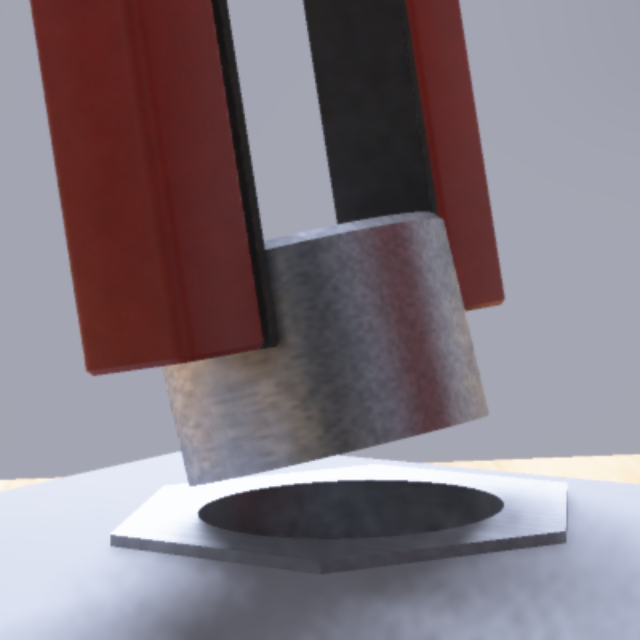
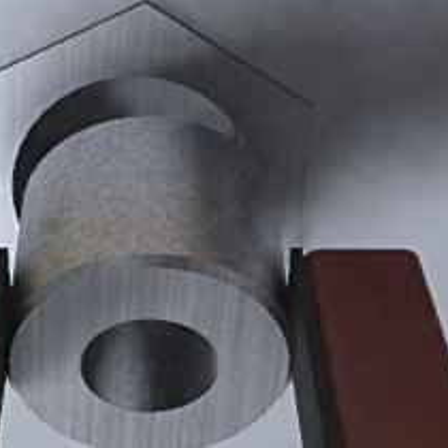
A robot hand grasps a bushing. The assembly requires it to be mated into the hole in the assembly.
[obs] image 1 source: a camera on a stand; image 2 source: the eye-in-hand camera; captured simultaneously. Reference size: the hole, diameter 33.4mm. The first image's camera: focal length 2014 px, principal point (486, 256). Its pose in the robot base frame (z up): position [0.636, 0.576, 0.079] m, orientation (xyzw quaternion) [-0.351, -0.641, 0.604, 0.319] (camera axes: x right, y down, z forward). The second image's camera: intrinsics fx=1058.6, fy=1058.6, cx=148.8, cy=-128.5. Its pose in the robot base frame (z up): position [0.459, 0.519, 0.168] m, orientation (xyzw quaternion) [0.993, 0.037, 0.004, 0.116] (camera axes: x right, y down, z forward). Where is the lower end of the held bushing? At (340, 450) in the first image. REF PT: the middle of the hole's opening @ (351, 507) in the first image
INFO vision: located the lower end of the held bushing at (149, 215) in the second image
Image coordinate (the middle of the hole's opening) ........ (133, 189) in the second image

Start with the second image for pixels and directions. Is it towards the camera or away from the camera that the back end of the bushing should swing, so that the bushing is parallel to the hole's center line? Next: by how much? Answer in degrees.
Towards, 14°

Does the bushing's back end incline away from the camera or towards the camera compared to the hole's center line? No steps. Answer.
Away

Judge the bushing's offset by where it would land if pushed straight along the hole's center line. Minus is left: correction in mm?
-2 mm

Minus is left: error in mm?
2 mm
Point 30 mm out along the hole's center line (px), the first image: (345, 232)
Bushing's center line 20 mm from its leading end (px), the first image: (298, 270)
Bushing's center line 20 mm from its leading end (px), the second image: (149, 346)
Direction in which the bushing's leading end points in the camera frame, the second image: [0.00, -0.46, 0.89]
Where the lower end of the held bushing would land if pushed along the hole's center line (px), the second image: (149, 188)
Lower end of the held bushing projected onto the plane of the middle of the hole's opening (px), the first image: (341, 510)
